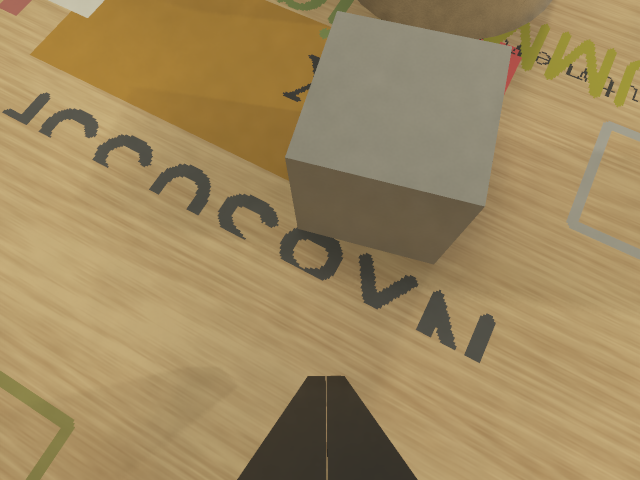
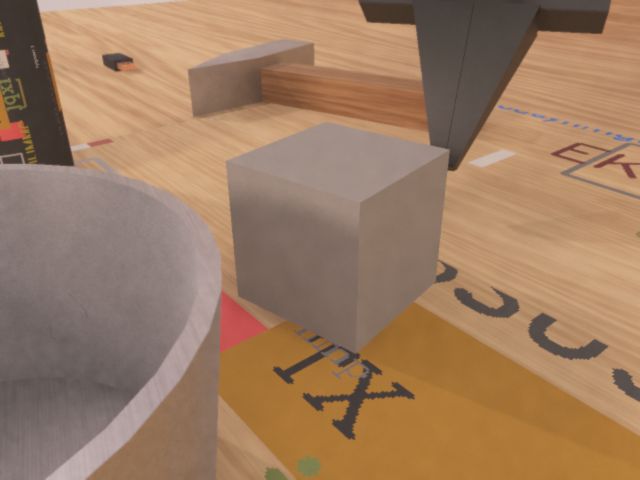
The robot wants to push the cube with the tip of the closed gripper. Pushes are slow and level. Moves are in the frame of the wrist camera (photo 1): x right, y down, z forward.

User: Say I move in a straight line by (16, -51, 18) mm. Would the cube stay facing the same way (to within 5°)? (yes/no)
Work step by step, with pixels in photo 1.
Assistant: The push goes from (326, 384) to (376, 197).
In photo 1, it goes mostly up.
The center of mass is at (390, 150). Projected to the push's height, it's at (389, 154).
The push's line passes through the center of mass.
Pushing up, through the center of mass, slides it with almost no turn.
Answer: yes
